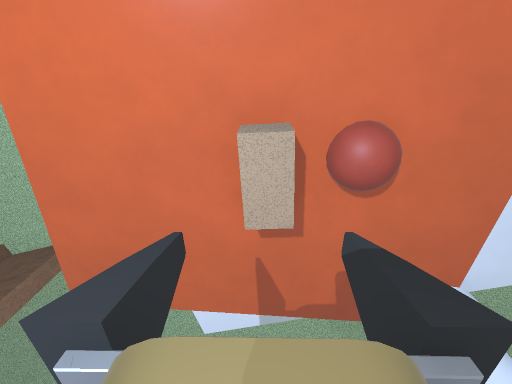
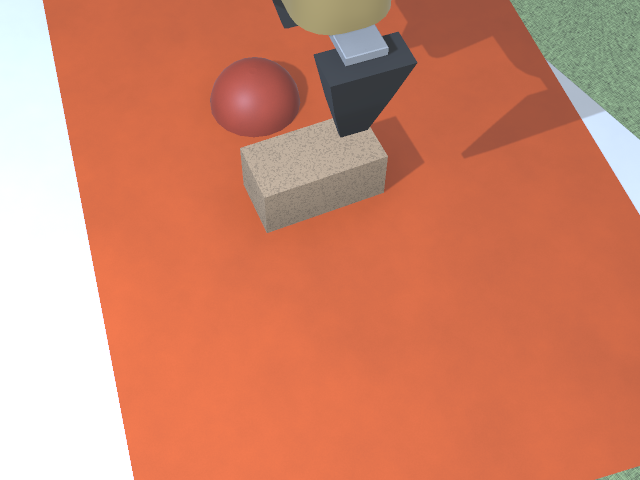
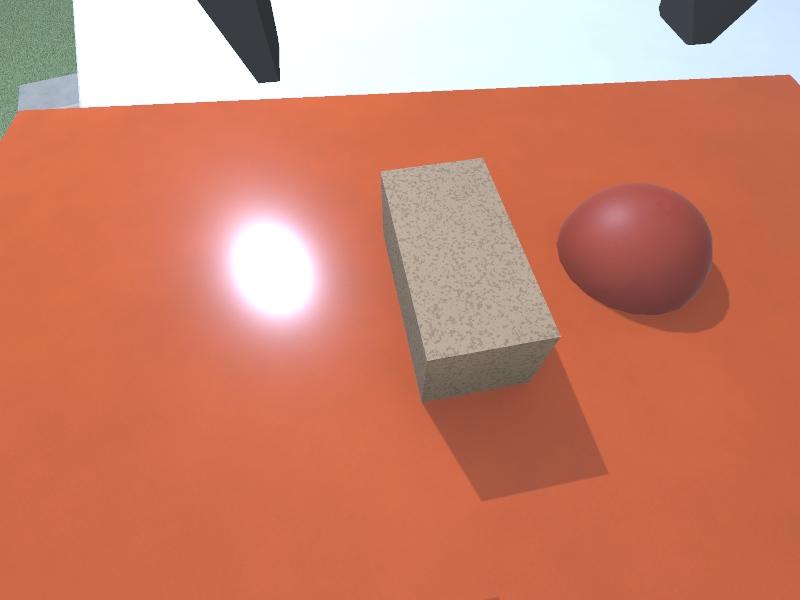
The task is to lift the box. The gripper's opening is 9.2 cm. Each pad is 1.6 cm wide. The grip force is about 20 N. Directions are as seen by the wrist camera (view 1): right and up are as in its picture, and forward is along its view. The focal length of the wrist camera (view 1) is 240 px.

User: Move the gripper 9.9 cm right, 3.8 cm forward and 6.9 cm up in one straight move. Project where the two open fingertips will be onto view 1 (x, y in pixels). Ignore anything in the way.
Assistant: (331, 139) and (458, 137)

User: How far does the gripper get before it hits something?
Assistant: All the way
